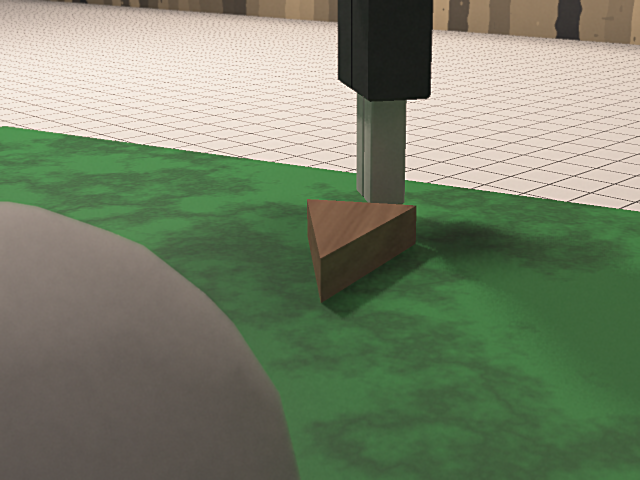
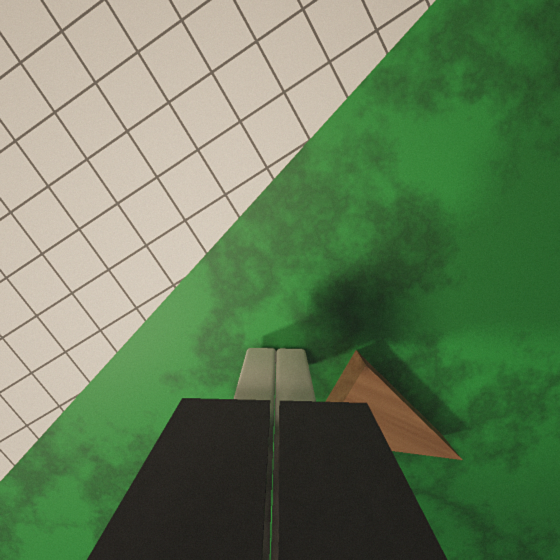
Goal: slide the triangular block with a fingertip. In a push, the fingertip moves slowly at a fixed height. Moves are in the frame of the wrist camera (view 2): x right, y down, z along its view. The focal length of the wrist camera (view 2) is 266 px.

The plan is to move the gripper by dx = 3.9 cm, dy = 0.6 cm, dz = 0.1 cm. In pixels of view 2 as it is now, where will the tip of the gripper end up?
[374, 375]

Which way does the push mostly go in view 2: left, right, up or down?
right

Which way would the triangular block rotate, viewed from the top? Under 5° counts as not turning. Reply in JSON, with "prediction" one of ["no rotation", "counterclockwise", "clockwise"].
{"prediction": "clockwise"}

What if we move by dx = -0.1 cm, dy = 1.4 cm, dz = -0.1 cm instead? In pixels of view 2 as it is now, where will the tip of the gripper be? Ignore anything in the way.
[273, 396]

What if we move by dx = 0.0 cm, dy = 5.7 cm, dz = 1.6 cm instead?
[276, 477]

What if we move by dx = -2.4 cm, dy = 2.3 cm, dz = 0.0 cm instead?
[214, 420]
